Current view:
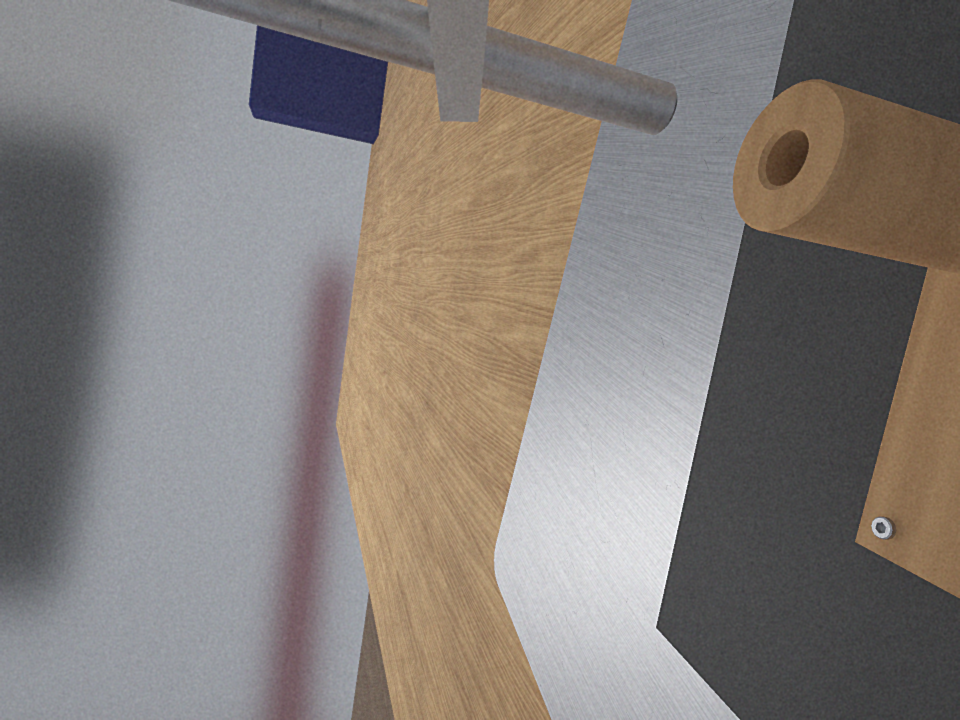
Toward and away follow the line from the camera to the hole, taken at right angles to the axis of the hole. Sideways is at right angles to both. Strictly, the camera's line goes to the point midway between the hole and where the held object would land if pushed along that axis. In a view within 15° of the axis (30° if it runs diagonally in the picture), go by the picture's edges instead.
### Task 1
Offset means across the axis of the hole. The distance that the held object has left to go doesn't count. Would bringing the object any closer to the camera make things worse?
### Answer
No

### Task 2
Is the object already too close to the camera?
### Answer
No

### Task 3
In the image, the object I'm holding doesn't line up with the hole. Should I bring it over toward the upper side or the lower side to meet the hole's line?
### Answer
lower

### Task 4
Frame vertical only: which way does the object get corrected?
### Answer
Toward the bottom
